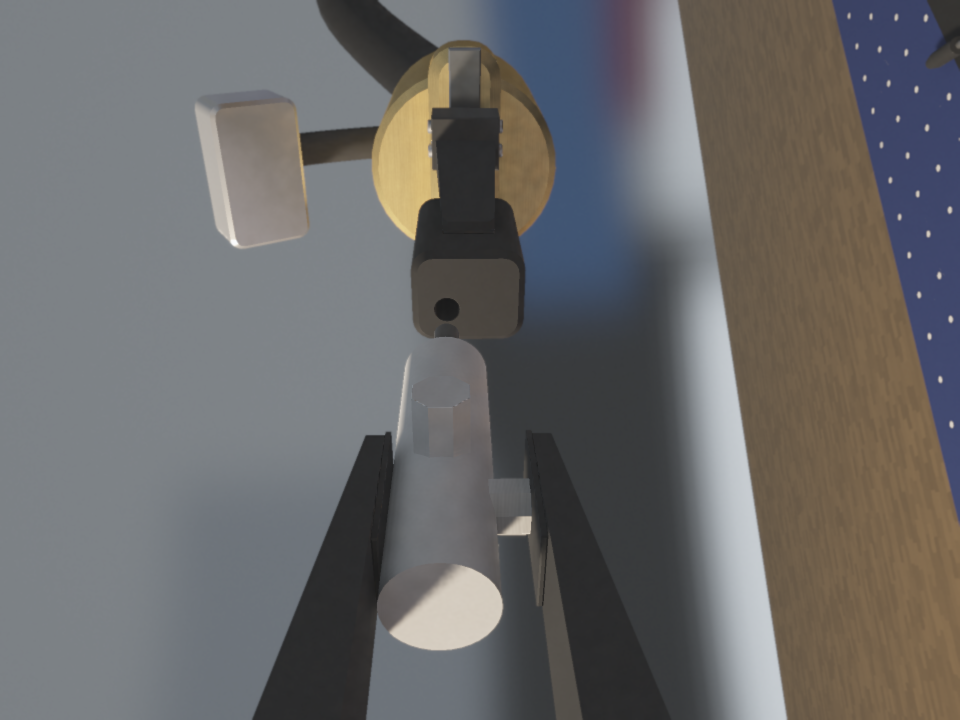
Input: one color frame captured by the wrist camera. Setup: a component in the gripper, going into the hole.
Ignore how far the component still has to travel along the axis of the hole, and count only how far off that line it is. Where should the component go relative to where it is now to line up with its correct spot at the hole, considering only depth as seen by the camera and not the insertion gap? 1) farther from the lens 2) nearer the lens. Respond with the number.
1
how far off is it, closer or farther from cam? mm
closer, 5.2 mm
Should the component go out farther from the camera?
Yes
